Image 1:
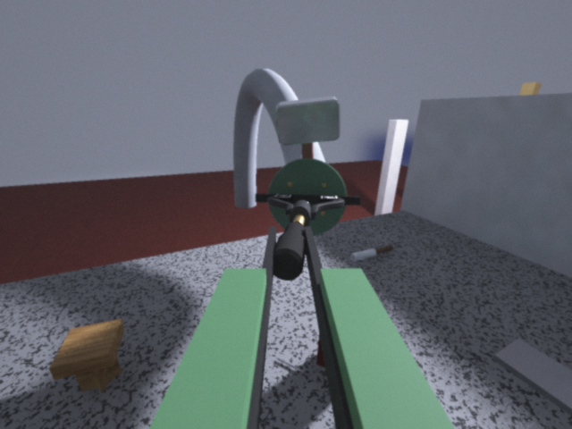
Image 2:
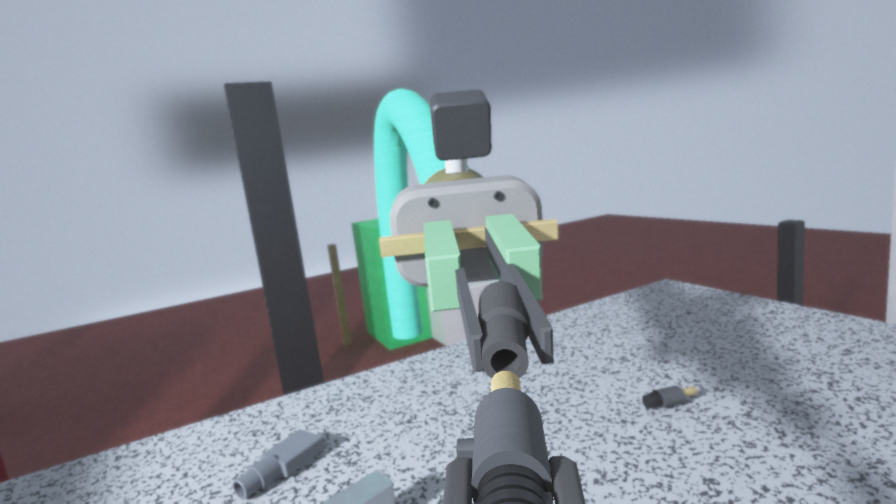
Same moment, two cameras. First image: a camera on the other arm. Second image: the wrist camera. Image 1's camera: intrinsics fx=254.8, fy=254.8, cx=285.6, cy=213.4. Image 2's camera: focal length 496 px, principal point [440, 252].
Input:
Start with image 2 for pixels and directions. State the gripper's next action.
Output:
It's lined up and straight, so guide it straight in.
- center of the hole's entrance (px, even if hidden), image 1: [295, 232]
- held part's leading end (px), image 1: [297, 226]
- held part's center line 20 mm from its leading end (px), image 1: [300, 217]
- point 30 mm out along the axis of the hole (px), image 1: [299, 217]
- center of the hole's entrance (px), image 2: [505, 362]
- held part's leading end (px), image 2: [505, 382]
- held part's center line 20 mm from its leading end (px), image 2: [508, 434]
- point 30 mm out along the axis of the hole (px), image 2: [509, 433]
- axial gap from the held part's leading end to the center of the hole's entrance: 10.5 mm
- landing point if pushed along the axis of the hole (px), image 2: [504, 361]
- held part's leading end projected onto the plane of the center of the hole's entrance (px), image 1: [295, 232]
